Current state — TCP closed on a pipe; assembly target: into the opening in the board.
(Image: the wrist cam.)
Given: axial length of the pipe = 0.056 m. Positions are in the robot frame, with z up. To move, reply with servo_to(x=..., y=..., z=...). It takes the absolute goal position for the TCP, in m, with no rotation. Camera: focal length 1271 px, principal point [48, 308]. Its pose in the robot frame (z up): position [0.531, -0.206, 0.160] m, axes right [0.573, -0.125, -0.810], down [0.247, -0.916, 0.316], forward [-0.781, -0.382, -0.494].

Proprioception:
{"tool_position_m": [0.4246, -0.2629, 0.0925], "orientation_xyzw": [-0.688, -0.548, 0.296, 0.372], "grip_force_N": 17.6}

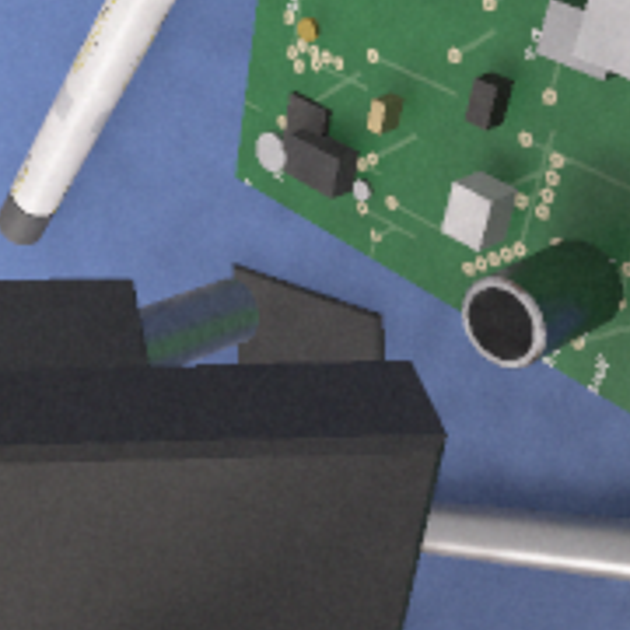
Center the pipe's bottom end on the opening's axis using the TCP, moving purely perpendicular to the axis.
servo_to(x=0.4361, y=-0.2735, z=0.0925)
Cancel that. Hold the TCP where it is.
servo_to(x=0.4246, y=-0.2629, z=0.0925)
